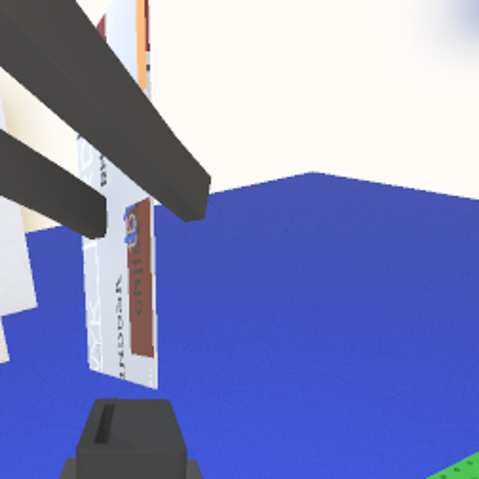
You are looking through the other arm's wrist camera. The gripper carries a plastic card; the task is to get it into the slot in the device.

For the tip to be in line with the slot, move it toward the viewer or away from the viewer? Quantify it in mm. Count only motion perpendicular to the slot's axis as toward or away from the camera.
Can't tell exactly from this view: probably between 0 mm and 12 mm away. I'd look again from closer, or from another side.
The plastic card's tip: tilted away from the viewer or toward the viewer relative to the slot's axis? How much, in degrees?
1 degree toward
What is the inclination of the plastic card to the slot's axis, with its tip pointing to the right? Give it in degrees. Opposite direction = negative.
+3
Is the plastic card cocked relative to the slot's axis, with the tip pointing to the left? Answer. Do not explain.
no
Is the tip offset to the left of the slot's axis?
no
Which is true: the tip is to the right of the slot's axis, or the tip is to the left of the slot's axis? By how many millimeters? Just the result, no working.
3 mm right
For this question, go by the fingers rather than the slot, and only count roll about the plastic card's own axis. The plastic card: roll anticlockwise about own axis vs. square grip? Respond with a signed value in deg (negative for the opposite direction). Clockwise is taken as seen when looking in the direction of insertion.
-29
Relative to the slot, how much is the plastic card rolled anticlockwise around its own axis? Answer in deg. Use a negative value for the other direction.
+21
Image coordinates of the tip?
(118, 377)
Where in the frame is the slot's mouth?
(106, 420)
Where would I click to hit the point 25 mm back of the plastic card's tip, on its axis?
(114, 283)
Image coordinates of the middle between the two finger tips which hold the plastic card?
(145, 210)
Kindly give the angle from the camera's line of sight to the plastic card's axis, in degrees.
83
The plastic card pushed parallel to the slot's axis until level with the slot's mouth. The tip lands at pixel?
(118, 422)
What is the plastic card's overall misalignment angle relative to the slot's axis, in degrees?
3
